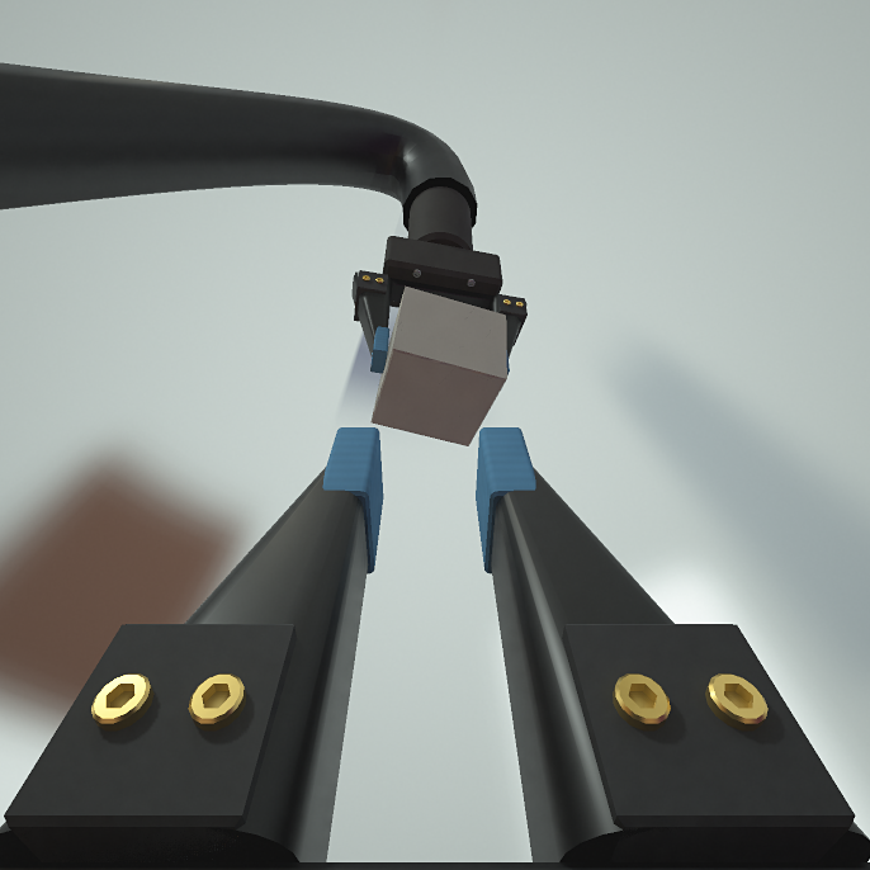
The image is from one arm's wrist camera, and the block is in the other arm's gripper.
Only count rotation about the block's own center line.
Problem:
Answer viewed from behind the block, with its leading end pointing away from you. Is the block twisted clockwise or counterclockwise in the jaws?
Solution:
counterclockwise

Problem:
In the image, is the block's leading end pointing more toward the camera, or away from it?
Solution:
toward

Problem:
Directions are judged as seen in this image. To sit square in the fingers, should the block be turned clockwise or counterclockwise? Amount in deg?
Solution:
counterclockwise, 4°

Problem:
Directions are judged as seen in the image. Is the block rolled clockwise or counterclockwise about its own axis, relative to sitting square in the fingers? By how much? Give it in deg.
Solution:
clockwise, 4°

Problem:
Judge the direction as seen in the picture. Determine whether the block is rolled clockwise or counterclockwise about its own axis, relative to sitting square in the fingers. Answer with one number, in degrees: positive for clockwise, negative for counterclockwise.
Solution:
4
